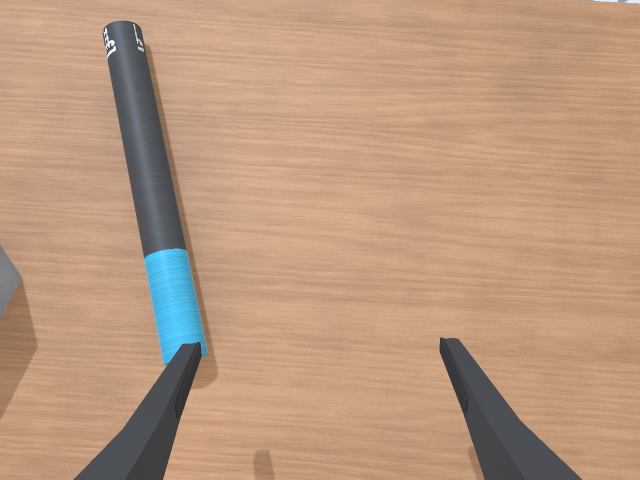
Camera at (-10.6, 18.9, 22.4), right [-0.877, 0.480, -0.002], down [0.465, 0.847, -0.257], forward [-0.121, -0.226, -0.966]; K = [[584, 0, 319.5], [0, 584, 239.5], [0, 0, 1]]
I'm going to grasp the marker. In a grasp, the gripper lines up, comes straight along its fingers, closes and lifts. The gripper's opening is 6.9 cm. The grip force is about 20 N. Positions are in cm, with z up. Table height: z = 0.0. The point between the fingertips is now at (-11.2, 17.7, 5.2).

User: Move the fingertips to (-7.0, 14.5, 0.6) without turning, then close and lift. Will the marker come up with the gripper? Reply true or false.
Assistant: true
